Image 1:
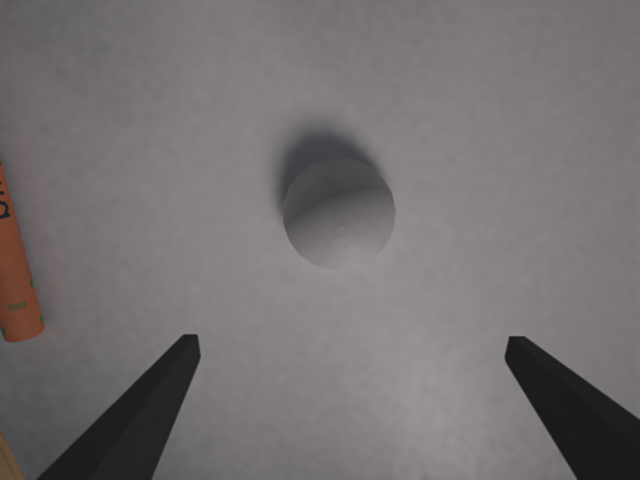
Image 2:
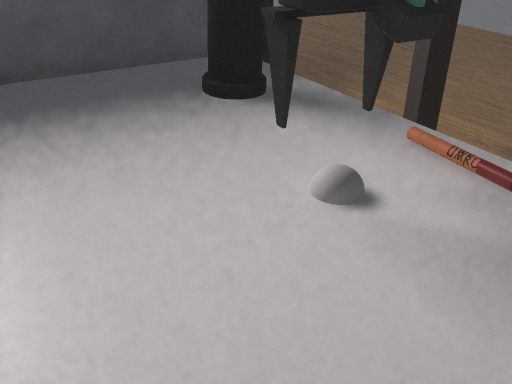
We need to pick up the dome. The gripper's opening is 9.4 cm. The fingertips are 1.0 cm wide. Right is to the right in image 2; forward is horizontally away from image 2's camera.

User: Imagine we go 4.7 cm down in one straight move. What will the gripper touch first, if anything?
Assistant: Nothing
